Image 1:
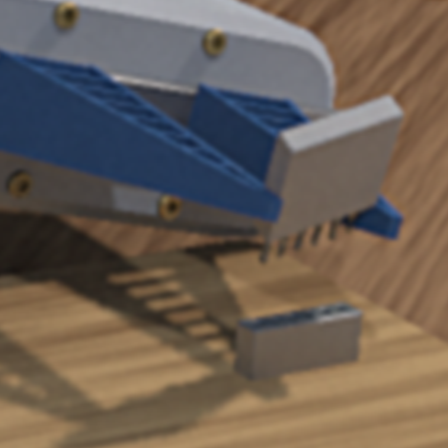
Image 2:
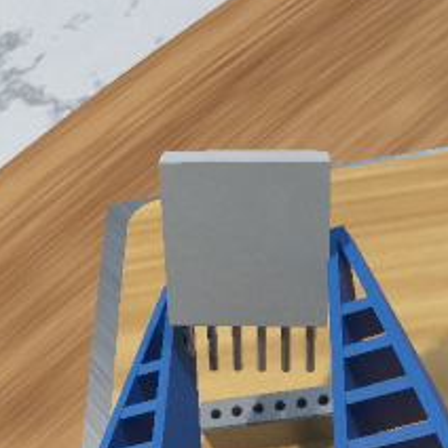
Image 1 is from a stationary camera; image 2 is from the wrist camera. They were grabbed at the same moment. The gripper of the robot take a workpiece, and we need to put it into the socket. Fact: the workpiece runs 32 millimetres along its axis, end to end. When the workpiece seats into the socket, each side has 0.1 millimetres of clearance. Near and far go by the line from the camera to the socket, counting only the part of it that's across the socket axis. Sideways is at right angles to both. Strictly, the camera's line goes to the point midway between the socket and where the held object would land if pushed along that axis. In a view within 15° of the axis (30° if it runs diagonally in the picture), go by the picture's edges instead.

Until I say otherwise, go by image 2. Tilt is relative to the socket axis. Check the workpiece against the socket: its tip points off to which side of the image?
Left
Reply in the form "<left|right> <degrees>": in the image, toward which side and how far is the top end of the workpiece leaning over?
right 21.0
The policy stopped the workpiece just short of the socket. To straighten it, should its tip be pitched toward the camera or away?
Its tip should be pitched away from the camera.
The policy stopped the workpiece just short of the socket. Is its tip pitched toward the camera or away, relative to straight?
Its tip is pitched toward the camera.
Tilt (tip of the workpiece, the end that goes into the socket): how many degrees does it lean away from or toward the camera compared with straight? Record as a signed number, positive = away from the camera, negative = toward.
-23.6°
